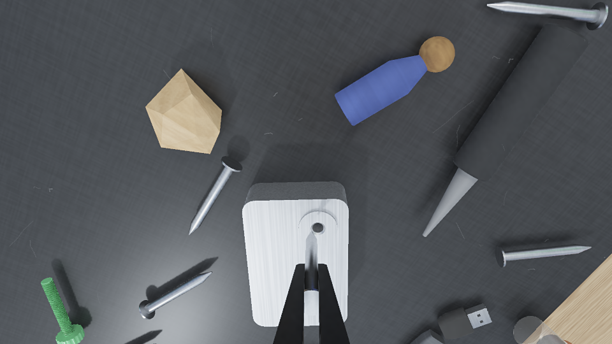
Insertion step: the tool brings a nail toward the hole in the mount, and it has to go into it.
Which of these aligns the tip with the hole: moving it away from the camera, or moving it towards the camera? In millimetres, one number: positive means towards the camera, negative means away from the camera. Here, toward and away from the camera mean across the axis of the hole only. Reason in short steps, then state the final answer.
Tip at (311, 231), hole at (317, 228)
Gap along the axis ≈ 5.9 mm
Pushed straight in, it lands at (311, 225)
Its miss has a component of 3.6 px towards the camera
Scale that way ≈ 1.77 px/mm
Offset = 3.6 / 1.77 = 2.0 mm
So: -2.0
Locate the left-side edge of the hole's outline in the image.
(312, 228)
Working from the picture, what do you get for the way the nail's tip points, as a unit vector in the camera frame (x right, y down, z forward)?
[0.00, -0.39, 0.92]
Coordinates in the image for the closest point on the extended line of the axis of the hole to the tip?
(318, 235)
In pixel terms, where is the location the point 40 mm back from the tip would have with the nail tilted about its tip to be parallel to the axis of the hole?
(311, 286)
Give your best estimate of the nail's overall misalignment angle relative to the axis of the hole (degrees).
0°
